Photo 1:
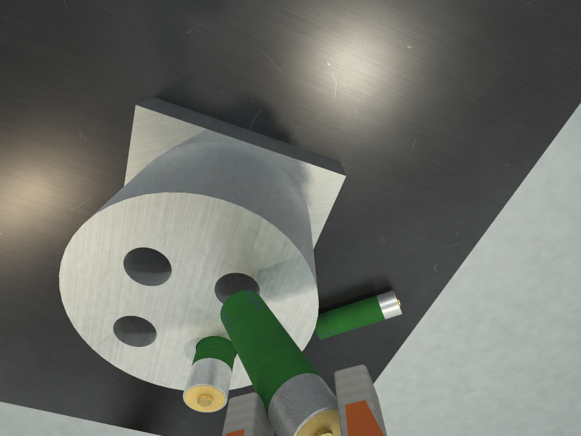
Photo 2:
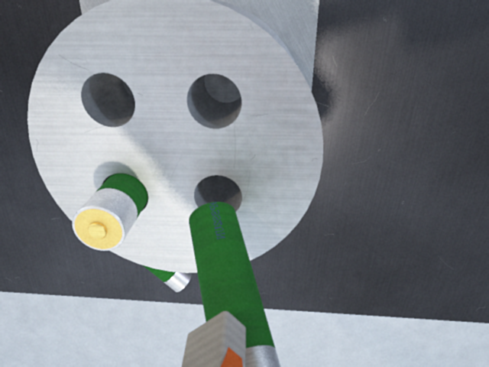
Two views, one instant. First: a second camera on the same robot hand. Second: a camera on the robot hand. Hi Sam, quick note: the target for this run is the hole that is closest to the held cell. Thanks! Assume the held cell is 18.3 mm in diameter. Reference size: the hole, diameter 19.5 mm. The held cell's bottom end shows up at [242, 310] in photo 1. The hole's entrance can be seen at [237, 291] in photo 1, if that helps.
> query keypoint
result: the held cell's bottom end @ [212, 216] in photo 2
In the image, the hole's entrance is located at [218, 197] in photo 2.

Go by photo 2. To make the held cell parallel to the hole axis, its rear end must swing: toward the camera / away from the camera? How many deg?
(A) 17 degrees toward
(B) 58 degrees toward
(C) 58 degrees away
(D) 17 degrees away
A
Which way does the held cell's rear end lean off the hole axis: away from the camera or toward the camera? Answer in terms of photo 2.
away
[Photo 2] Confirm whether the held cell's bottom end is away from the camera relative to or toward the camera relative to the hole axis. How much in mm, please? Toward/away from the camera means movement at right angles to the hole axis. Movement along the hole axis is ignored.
away, 3.8 mm
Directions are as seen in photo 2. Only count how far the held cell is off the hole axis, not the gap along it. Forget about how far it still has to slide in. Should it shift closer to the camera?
Yes
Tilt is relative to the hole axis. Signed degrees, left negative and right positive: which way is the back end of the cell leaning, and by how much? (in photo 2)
+21°
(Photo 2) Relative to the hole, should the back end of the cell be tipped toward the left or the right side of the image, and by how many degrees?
Toward the left side, 21 degrees
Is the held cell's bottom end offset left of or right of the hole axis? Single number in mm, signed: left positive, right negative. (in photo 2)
+0.3
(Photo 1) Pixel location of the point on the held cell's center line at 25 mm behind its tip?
[264, 345]
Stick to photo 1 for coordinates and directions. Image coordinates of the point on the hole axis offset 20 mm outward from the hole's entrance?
[230, 325]
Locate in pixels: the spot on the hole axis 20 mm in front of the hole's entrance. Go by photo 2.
[211, 224]
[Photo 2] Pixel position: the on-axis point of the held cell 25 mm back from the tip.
[225, 275]
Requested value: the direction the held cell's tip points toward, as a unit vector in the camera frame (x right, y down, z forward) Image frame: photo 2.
[-0.24, -0.72, 0.65]
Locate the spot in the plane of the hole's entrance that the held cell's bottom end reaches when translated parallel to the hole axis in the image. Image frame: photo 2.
[215, 204]
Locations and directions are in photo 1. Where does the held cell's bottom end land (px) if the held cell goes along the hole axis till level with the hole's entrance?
[244, 295]
